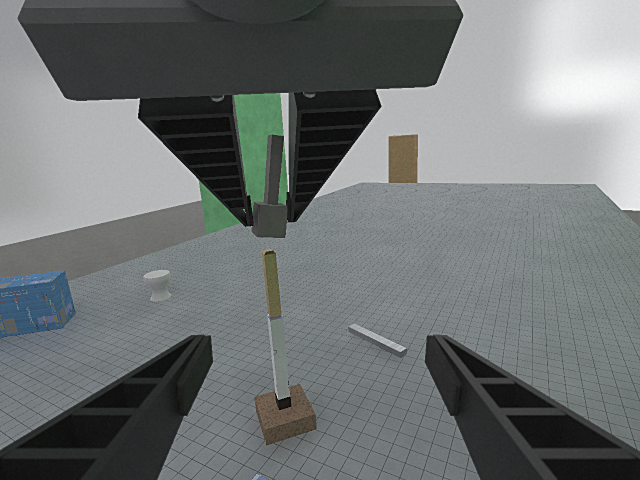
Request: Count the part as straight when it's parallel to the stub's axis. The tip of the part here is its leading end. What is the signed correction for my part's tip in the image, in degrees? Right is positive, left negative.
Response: 10°
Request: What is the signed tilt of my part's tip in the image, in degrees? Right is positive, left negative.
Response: -10°
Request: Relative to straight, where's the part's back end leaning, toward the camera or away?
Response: It's leaning away from the camera.
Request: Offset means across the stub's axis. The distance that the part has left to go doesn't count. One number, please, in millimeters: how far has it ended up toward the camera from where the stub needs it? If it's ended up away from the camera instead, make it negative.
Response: +4 mm
